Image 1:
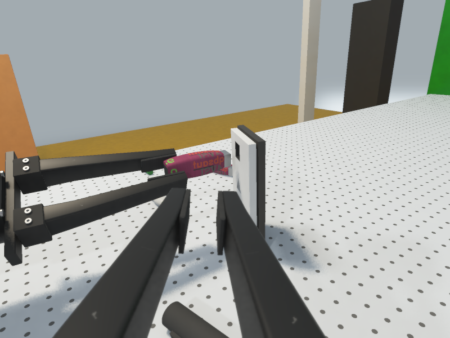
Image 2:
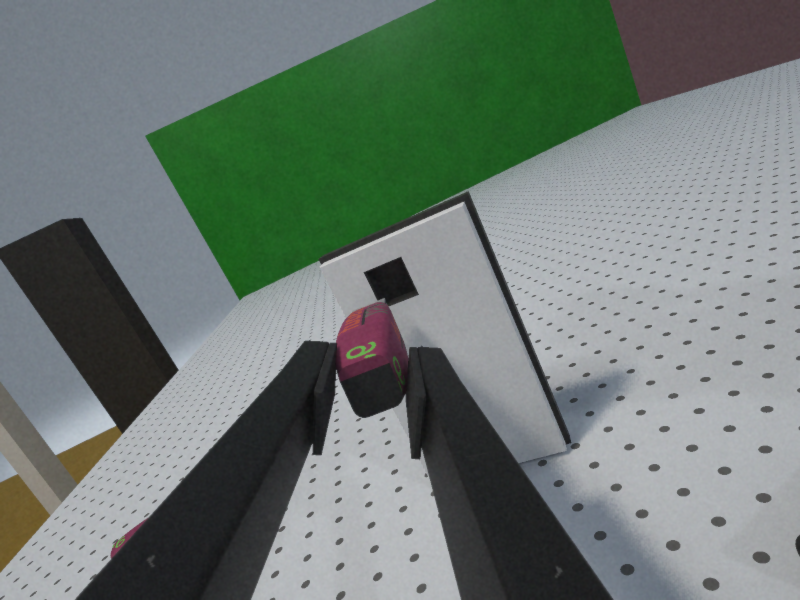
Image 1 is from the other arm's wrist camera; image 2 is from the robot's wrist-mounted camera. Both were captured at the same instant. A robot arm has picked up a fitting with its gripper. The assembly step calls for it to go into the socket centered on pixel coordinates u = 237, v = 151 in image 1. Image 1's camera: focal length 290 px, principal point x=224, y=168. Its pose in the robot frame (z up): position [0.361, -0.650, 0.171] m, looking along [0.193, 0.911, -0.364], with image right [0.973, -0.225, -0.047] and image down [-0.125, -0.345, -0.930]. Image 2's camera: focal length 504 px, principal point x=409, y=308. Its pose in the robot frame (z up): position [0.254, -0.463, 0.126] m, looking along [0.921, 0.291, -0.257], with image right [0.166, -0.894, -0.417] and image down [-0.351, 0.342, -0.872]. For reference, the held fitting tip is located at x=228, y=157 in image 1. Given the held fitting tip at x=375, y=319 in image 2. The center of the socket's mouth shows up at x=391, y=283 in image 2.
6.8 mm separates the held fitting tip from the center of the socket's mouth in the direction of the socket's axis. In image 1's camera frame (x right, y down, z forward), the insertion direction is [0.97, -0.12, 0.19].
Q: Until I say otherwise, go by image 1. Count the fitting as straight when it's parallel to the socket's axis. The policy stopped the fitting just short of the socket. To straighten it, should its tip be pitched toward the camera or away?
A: Its tip should be pitched toward the camera.
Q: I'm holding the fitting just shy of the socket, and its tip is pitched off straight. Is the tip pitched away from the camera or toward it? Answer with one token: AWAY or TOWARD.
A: AWAY
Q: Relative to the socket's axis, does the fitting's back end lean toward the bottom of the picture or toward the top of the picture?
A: Down
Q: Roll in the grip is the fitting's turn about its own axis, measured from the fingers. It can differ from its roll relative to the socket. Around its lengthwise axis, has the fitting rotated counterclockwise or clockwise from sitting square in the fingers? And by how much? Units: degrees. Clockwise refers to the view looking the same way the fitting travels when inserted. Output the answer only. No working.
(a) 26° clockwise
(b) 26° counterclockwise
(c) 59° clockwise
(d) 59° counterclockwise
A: b
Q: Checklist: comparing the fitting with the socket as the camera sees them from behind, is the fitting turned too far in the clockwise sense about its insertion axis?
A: Yes
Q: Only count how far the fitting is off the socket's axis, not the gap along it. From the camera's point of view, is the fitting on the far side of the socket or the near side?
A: The far side
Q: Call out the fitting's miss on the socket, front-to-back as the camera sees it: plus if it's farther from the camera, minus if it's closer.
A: +11.5 mm
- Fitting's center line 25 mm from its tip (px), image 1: x=203, y=162
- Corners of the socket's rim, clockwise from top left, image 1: x=235, y=141, x=239, y=145, x=239, y=160, x=235, y=156
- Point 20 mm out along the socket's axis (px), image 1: x=215, y=153
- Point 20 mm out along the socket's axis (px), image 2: x=379, y=302
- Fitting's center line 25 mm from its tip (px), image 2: x=373, y=341
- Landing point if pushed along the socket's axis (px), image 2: x=379, y=312
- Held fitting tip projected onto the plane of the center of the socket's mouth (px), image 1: x=235, y=156
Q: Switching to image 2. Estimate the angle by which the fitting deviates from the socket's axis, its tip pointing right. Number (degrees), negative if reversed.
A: -12
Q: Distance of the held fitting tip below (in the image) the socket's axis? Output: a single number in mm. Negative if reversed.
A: 11.6
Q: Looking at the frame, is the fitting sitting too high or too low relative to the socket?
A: Too low
